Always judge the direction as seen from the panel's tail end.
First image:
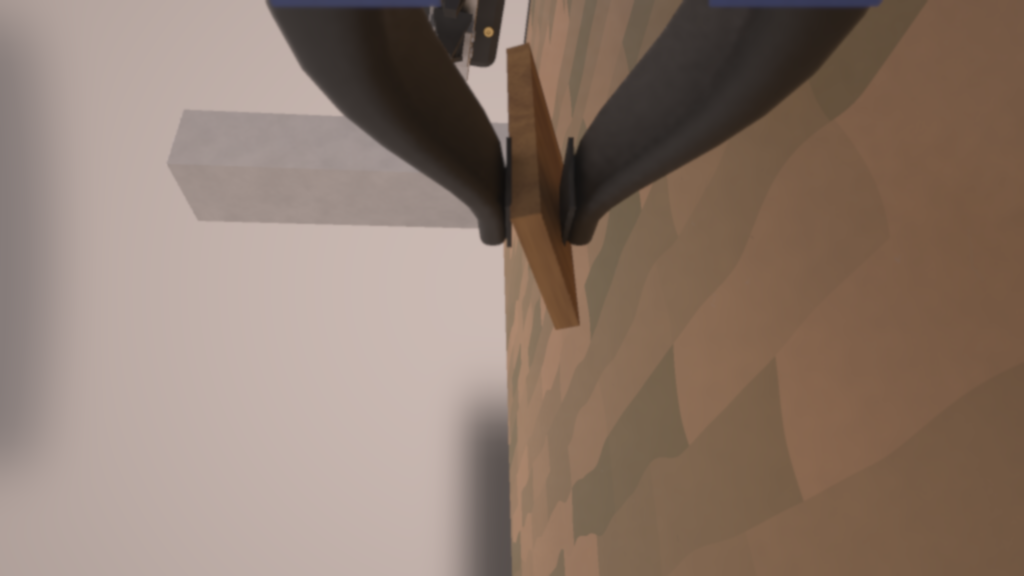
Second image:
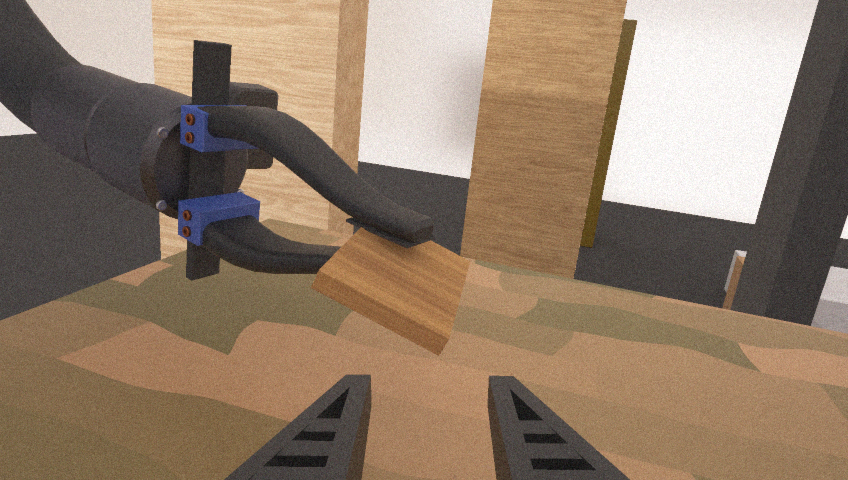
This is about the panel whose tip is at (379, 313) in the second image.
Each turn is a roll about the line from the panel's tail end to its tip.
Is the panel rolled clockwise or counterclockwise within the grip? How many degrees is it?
counterclockwise, 16.0°
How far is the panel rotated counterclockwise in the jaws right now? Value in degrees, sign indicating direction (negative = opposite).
16.0
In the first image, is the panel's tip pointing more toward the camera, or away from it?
away
